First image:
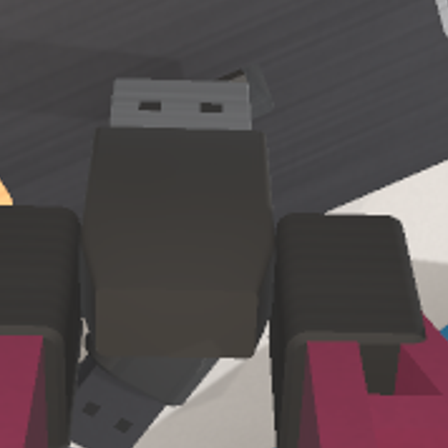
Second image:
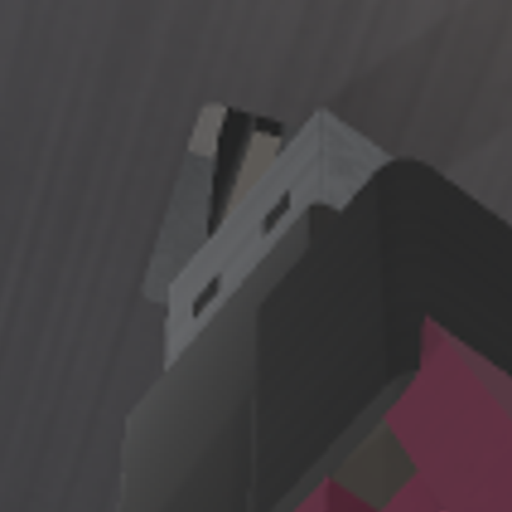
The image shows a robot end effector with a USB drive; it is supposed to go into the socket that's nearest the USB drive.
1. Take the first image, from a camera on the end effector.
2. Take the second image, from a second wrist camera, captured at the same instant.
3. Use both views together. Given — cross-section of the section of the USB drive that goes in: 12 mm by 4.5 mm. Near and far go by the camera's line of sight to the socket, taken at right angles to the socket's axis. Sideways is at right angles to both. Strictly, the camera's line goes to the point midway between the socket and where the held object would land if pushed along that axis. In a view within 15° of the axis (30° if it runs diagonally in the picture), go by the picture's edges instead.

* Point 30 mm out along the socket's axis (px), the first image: (291, 255)
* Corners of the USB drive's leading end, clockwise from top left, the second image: (321, 103), (397, 158), (241, 337), (166, 287)
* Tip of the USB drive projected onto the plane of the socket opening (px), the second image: (282, 202)
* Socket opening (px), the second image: (222, 216)
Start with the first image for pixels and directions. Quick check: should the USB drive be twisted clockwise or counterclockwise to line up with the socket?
counterclockwise
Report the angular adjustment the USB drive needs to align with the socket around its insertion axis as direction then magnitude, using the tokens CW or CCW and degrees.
CCW 21
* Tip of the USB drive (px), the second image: (280, 223)
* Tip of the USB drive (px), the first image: (181, 102)
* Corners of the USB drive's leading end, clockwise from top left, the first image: (114, 77), (248, 81), (246, 126), (114, 122)
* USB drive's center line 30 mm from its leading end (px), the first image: (177, 280)
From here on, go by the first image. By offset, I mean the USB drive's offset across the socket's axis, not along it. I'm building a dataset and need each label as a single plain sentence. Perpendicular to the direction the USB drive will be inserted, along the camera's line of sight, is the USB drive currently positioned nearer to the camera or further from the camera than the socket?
It is positioned nearer to the camera.
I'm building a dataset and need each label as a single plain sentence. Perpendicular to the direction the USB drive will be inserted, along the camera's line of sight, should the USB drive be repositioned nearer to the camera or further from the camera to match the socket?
It should be repositioned further from the camera.
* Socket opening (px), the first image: (204, 112)
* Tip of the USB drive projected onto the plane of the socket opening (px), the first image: (177, 96)
